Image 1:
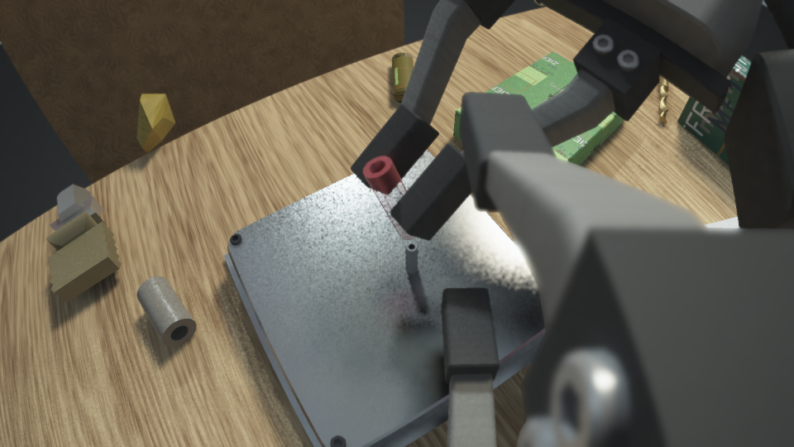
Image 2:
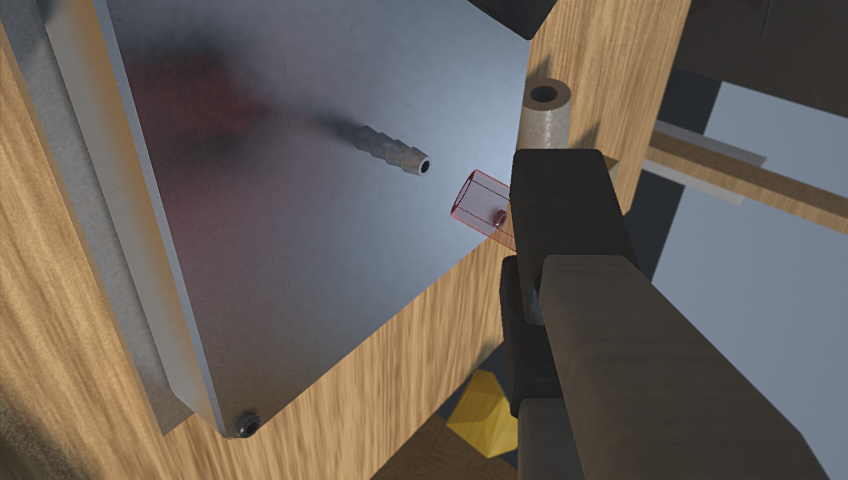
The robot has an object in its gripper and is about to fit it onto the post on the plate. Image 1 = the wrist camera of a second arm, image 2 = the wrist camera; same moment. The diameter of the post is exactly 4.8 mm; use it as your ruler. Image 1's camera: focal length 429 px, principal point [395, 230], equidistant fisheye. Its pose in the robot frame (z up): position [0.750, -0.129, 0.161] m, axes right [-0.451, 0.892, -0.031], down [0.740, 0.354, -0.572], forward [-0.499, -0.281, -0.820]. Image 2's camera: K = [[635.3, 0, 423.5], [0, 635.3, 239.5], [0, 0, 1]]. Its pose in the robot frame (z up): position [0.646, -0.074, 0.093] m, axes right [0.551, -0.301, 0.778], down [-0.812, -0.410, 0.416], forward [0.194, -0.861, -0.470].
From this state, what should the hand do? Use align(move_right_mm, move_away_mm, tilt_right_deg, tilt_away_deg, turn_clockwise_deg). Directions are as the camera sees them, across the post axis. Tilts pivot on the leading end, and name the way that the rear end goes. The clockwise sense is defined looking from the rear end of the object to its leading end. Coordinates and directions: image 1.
align(0.0, -1.3, 20, -6, 0)
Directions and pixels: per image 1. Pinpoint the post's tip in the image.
[411, 246]
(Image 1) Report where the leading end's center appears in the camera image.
[411, 229]
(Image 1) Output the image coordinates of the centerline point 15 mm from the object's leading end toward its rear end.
[395, 199]
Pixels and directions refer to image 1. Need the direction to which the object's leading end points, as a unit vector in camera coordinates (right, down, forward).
[0.36, 0.62, 0.70]
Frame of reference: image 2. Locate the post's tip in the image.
[425, 166]
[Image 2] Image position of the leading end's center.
[462, 192]
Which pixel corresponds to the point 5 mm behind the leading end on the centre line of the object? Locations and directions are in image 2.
[488, 206]
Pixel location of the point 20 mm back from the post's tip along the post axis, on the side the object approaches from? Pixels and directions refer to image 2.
[523, 212]
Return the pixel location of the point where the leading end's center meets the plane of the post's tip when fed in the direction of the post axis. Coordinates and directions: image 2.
[422, 173]
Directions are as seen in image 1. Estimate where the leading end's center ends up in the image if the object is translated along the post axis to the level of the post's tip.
[411, 243]
